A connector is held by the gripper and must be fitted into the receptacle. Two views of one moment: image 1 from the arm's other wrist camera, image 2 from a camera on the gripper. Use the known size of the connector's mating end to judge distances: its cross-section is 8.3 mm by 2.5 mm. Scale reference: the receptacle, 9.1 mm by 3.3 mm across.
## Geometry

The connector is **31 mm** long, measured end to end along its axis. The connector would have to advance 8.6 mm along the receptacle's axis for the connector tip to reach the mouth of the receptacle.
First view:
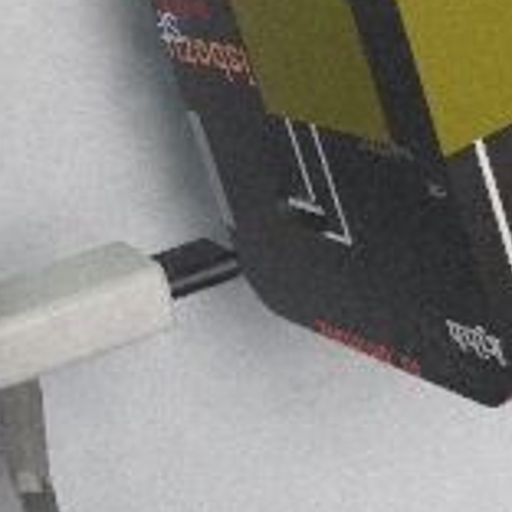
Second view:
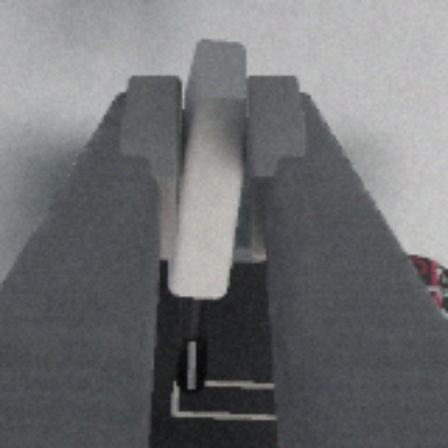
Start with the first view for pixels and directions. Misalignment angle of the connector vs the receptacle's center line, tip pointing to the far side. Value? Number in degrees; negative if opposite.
-4.3

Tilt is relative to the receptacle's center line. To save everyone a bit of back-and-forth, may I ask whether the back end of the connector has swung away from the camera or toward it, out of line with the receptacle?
Away

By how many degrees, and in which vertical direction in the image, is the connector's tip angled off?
6.7° down

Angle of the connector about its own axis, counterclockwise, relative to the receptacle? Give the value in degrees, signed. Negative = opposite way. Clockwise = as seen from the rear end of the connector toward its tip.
1.7

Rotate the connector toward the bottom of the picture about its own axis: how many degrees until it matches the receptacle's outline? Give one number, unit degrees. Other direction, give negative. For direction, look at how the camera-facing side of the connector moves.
1.7
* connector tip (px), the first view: (223, 256)
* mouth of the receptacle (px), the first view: (300, 210)
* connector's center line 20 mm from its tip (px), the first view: (7, 331)
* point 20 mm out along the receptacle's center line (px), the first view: (104, 306)
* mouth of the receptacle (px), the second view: (192, 360)
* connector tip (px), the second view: (190, 312)
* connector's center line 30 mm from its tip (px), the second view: (220, 75)
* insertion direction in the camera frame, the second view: [-0.02, 0.81, 0.59]
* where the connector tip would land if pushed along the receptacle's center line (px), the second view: (189, 366)
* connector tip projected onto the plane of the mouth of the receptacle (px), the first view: (306, 215)

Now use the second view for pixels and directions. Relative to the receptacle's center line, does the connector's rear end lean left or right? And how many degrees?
right, 4.7 deg

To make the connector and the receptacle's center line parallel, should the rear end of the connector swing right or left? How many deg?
left, 4.7 deg
